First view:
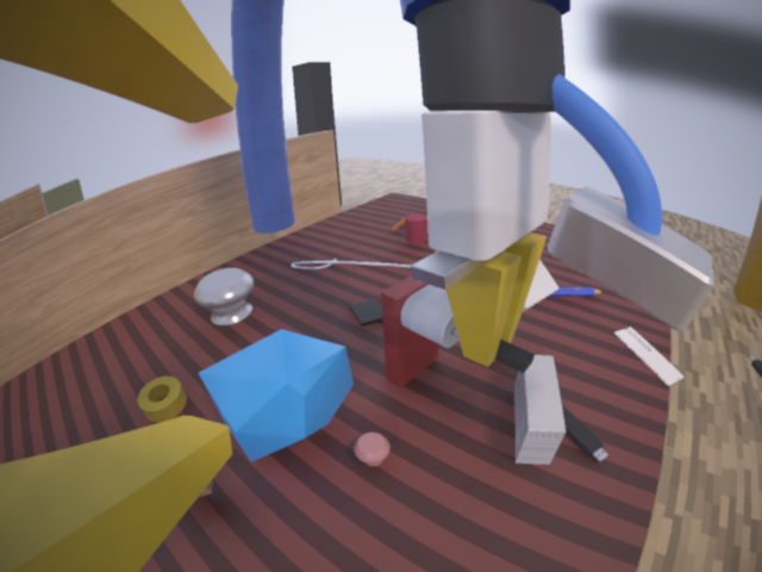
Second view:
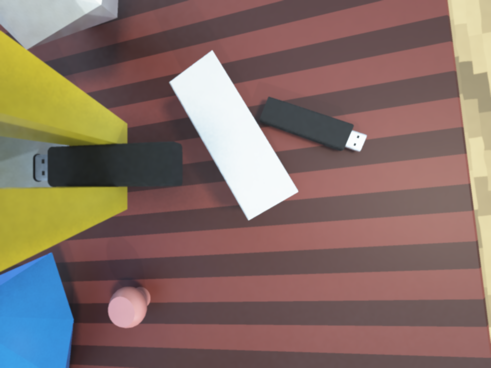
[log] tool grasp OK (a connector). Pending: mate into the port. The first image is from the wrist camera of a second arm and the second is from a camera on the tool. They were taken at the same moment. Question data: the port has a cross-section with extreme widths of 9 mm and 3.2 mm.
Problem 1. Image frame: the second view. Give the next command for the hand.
It's lined up and straight, so slide it straight in.
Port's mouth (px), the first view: (455, 329)
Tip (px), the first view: (455, 329)
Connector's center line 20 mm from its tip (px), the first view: (485, 343)
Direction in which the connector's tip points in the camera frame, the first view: [-0.72, -0.32, 0.62]
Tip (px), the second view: (38, 167)
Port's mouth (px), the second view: (38, 167)
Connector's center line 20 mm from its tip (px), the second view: (92, 166)
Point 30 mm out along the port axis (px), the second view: (120, 166)
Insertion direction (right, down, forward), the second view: [-0.98, 0.00, 0.20]
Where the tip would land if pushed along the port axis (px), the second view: (38, 167)
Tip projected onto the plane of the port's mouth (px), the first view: (455, 329)
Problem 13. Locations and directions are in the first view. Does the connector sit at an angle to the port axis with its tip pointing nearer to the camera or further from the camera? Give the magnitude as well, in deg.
0.3 deg nearer
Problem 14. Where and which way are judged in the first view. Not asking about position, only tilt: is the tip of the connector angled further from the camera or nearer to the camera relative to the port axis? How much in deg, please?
0.3 deg nearer
